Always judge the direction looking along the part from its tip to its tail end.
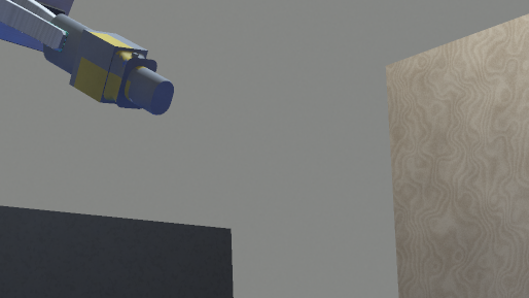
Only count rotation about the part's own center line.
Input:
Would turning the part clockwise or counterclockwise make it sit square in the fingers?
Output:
clockwise
